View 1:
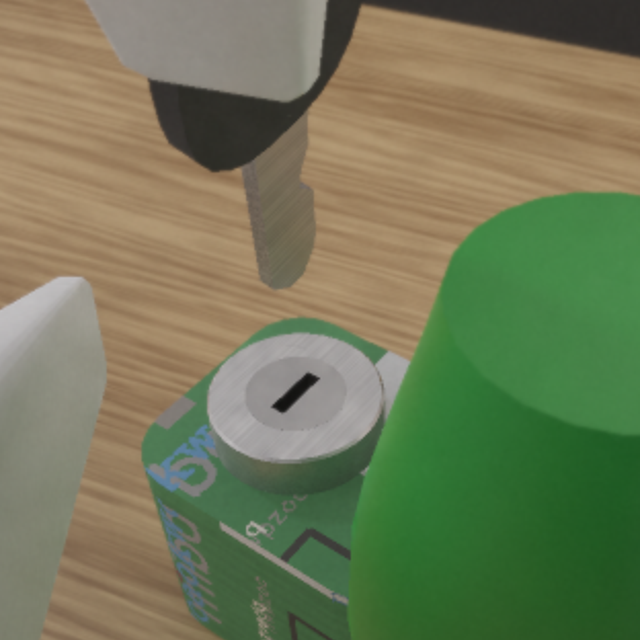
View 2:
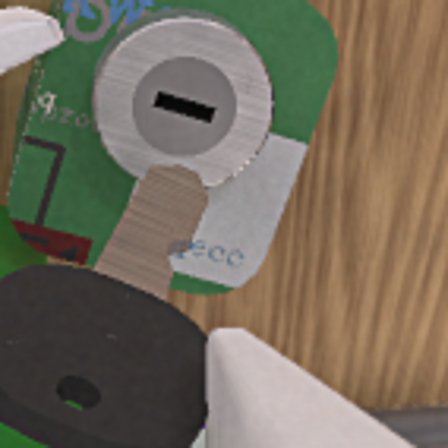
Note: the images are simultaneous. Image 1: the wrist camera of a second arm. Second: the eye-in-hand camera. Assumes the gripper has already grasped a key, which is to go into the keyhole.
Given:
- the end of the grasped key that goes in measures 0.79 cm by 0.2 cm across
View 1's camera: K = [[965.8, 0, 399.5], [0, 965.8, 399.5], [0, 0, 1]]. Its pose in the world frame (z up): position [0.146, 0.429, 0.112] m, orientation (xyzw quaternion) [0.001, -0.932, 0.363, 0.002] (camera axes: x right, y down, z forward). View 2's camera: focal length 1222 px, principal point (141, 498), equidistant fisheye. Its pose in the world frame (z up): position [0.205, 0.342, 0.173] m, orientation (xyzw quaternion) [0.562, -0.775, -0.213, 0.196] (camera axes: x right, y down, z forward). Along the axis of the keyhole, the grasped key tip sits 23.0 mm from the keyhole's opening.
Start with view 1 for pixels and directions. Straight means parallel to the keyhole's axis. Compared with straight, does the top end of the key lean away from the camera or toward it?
toward
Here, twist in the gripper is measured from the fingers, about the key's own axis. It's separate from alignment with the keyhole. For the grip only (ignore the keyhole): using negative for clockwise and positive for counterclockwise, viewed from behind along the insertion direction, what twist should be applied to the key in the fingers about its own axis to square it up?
18.5°
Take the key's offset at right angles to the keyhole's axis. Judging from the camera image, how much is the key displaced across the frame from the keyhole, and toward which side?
1 mm toward the right
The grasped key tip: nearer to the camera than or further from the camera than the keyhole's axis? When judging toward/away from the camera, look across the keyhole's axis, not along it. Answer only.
Nearer
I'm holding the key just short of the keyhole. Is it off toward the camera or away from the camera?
It's off toward the camera.
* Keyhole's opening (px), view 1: (295, 392)
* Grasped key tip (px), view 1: (290, 275)
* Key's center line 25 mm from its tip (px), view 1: (275, 137)
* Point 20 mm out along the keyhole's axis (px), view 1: (283, 280)
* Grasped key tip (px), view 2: (184, 175)
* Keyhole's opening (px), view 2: (184, 107)
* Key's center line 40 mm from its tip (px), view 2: (89, 370)
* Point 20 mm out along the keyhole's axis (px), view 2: (200, 151)
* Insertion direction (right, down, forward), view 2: [-0.06, -0.55, 0.83]
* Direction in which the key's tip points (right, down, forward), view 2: [0.24, -0.64, 0.73]
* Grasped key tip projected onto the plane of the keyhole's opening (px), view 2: (167, 122)
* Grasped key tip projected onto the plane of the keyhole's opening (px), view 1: (304, 407)
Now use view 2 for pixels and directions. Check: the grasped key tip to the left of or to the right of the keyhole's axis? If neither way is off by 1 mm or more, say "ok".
Left
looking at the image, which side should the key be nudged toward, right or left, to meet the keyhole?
right
